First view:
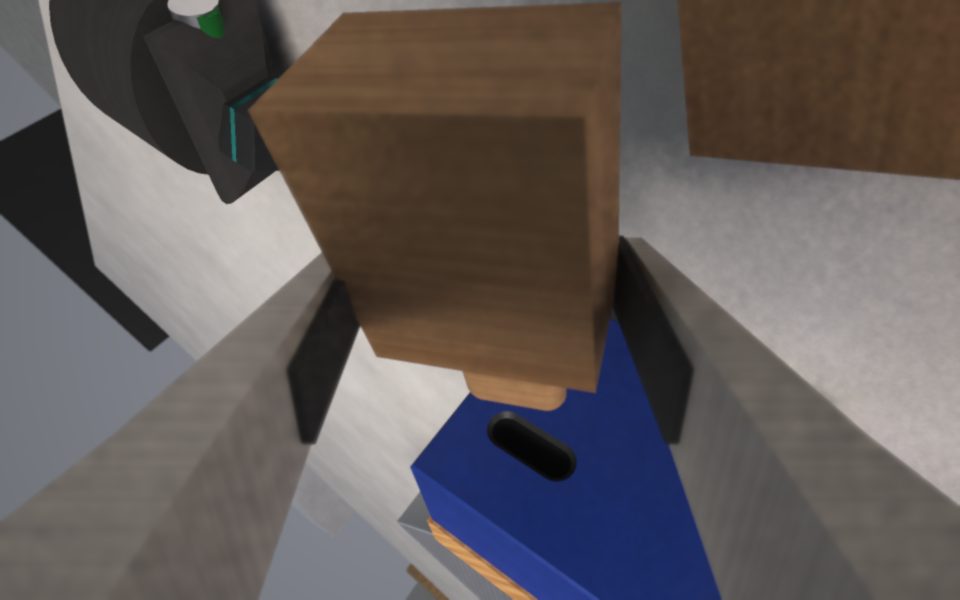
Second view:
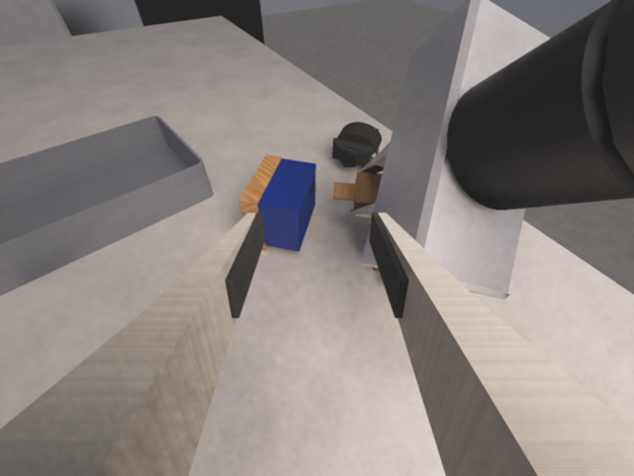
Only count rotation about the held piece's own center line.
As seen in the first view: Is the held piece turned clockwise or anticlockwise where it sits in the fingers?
clockwise

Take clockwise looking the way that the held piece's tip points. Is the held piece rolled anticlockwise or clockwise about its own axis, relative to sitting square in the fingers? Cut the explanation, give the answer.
clockwise
